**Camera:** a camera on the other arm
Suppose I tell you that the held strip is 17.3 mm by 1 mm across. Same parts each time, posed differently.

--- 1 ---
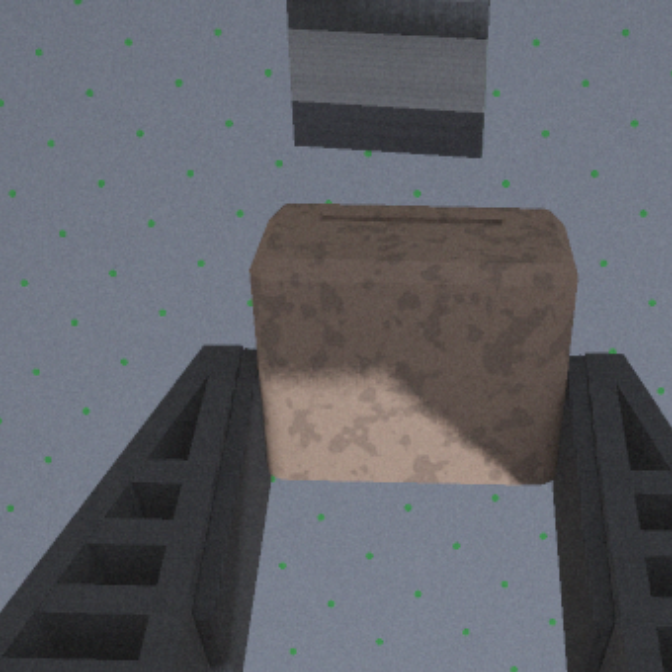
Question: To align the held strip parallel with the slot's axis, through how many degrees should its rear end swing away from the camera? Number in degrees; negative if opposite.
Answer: 0
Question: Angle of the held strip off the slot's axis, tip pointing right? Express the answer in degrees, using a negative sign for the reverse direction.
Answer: 0
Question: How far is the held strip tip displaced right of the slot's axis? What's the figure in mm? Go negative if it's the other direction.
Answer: -2.4
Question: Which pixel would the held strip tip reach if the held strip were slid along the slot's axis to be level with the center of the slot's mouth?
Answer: [388, 235]
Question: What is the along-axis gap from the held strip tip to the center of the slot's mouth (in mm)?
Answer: 8.2 mm

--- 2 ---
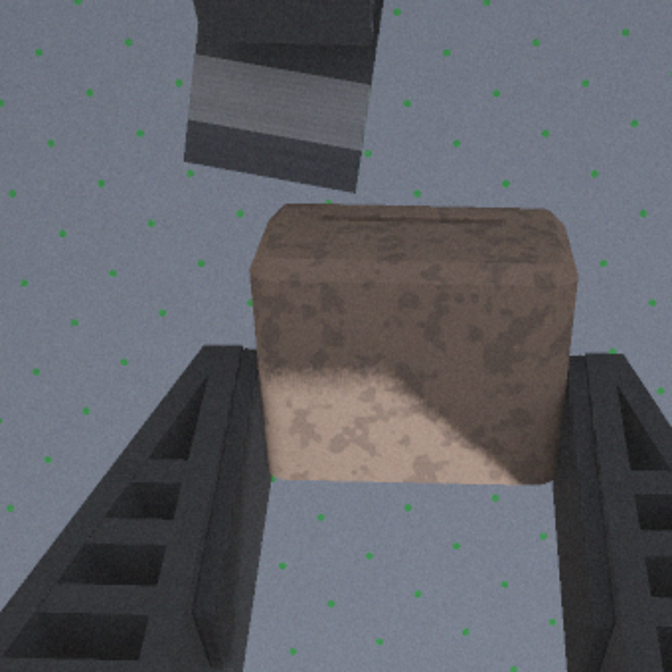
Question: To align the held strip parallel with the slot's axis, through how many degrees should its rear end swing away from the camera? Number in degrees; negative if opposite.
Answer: -18
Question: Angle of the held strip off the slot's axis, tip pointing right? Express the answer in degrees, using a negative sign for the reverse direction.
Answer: -10
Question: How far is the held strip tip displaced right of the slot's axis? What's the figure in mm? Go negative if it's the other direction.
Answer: -14.0
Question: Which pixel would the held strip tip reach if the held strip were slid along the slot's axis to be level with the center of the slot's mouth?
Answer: [271, 213]
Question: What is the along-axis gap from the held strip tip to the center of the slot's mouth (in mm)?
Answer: 3.6 mm

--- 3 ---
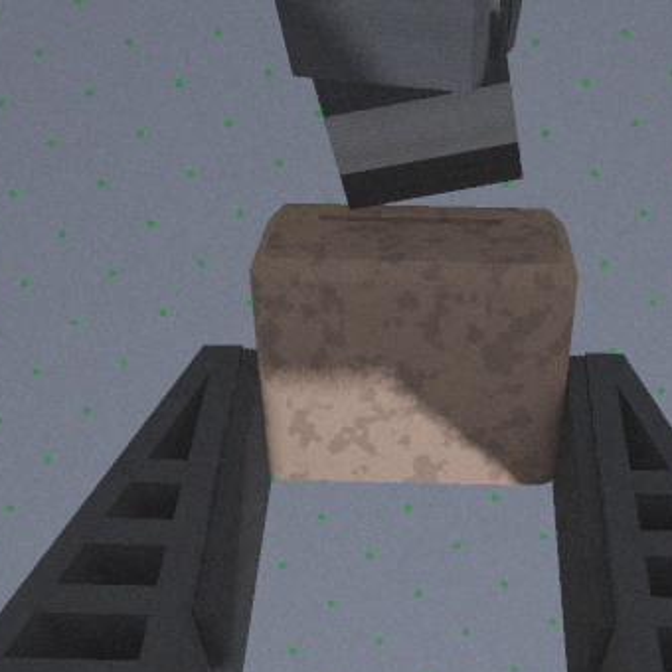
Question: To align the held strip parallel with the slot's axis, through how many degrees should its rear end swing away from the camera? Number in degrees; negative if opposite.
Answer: 14
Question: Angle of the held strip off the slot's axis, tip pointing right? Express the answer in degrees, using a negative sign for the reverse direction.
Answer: 12
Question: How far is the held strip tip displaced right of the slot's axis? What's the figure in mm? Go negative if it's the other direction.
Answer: 2.2
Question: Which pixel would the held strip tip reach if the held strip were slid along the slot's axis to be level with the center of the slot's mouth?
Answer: [434, 218]
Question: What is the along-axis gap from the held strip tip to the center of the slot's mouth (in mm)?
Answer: 2.7 mm

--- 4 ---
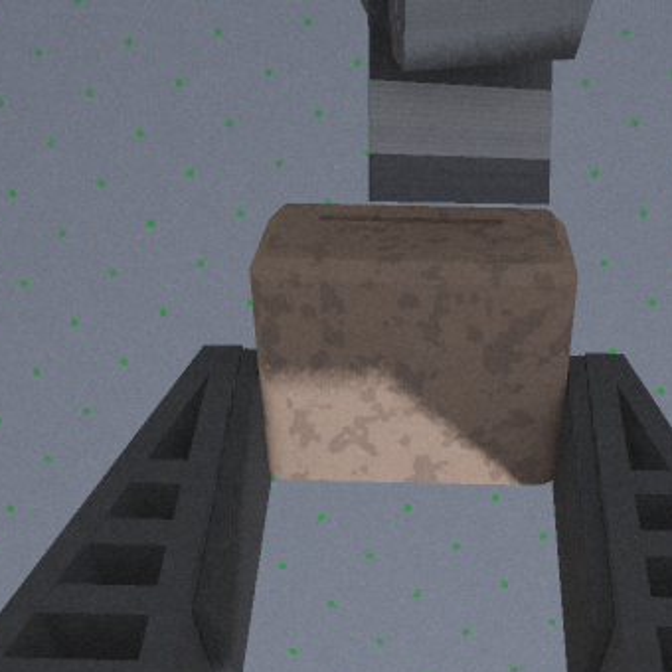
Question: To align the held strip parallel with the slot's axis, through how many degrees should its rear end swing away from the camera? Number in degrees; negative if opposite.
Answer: -22
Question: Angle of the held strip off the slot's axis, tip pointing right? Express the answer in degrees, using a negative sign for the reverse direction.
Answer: 1
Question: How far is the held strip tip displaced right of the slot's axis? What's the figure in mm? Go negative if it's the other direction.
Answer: 4.6
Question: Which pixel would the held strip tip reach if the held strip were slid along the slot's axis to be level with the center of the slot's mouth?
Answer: [459, 249]
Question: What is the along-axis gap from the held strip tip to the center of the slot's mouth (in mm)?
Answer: 4.5 mm

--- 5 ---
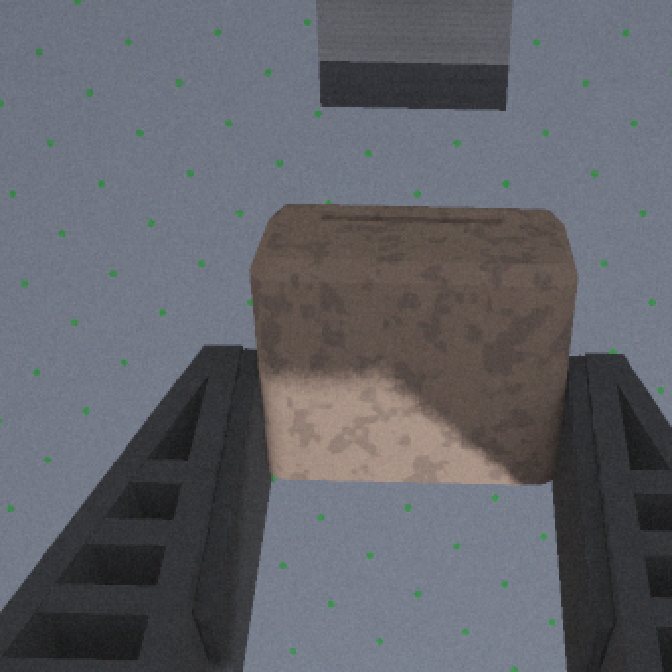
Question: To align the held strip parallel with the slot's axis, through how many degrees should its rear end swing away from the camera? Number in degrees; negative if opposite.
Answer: 0
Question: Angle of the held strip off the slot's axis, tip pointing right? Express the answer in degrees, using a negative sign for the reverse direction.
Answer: 0
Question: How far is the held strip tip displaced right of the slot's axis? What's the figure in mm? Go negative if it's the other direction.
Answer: 0.0
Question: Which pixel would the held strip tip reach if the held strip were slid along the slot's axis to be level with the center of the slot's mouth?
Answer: [412, 217]
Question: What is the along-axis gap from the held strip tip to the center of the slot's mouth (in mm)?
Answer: 10.8 mm

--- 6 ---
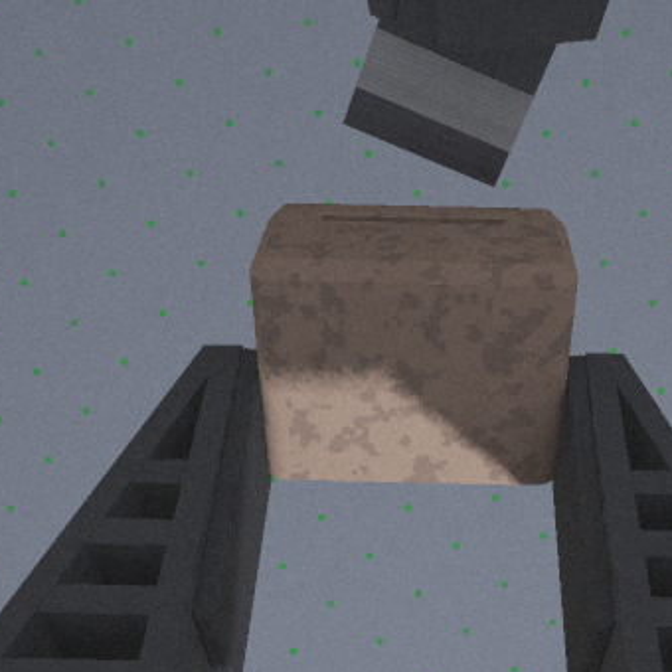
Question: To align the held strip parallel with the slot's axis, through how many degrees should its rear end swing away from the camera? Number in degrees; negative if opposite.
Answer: -3
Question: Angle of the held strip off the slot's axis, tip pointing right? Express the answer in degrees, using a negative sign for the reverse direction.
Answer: -21
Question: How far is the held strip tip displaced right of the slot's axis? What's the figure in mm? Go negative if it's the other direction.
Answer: 0.7
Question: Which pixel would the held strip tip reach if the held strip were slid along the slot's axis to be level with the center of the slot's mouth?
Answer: [419, 185]
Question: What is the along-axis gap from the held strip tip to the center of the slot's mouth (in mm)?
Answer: 3.2 mm

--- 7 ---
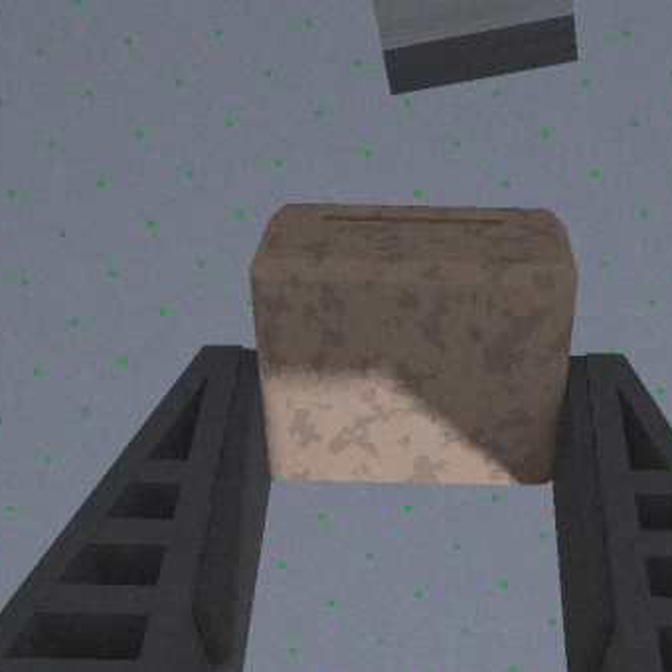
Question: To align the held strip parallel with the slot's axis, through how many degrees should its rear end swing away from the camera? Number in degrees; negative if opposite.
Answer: 1
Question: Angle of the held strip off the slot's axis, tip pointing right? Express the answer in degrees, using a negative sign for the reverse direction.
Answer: 11
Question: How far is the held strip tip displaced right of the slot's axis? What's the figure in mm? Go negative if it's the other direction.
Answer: 6.4
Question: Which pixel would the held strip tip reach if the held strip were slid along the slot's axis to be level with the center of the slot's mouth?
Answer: [476, 219]
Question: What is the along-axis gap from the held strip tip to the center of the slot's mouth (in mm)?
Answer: 13.6 mm

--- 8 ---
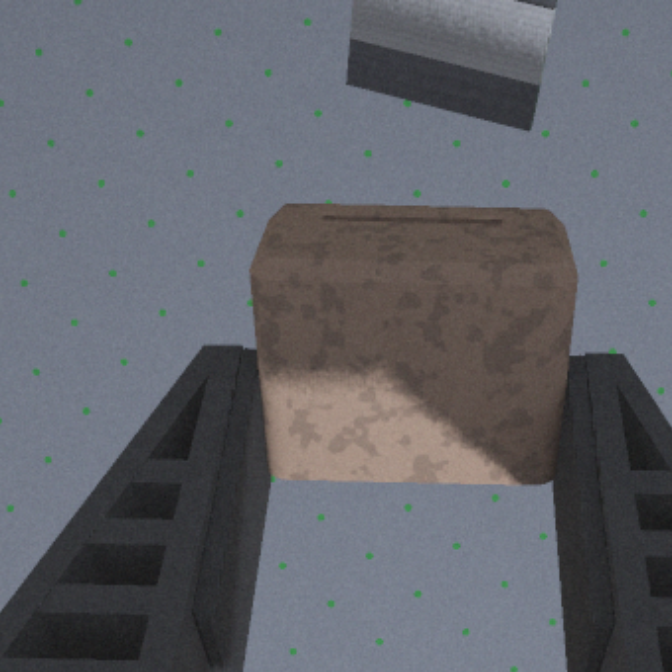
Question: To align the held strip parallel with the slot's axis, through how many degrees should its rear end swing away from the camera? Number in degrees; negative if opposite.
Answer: 4
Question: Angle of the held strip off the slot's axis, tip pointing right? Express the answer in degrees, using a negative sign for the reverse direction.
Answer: -7
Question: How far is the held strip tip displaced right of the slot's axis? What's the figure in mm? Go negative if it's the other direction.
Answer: 2.2
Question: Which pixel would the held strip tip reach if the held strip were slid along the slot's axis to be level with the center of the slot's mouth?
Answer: [434, 236]
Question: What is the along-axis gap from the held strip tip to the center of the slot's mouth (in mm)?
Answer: 12.2 mm
